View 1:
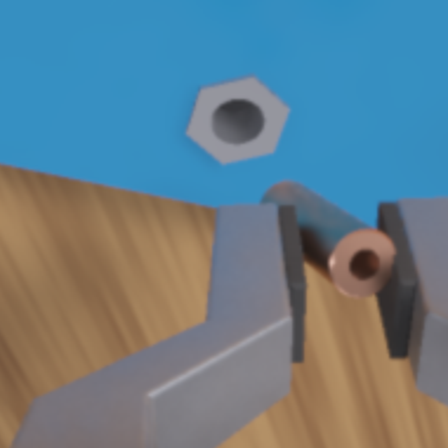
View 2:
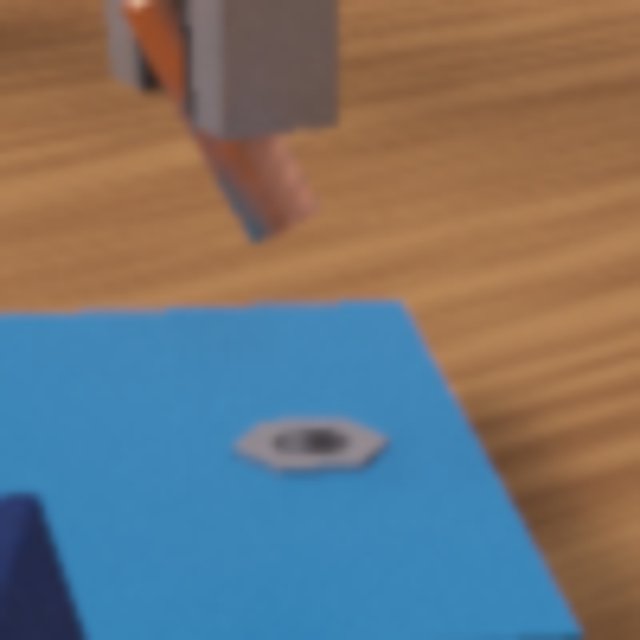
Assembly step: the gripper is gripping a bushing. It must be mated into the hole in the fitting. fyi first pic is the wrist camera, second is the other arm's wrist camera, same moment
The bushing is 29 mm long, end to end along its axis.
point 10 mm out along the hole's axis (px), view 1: (240, 156)
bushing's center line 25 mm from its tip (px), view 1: (352, 256)
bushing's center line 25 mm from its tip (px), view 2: (172, 17)
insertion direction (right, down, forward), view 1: [-0.01, -0.62, 0.78]
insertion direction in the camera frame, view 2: [-0.06, 0.92, 0.40]
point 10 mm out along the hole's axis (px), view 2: (309, 356)

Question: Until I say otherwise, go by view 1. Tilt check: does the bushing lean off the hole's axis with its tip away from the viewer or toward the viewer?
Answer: away

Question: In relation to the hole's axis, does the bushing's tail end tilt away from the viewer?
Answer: no
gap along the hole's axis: 2.35 cm
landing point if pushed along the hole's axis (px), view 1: (274, 121)
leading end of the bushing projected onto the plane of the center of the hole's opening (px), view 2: (290, 425)
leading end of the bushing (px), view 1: (286, 209)
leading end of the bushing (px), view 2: (285, 224)

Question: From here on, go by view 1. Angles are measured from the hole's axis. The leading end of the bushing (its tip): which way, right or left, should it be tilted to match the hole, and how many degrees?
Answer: Right, 16°

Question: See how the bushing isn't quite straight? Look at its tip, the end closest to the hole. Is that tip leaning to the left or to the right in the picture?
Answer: Left
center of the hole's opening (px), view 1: (237, 122)
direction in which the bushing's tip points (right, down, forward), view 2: [0.40, 0.83, 0.39]

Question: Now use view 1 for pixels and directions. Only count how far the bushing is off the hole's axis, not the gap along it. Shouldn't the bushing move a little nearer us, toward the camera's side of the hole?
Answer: Yes

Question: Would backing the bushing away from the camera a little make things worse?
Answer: Yes
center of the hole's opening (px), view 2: (311, 442)

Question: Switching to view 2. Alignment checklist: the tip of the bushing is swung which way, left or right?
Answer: right

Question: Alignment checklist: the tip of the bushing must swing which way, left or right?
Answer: left
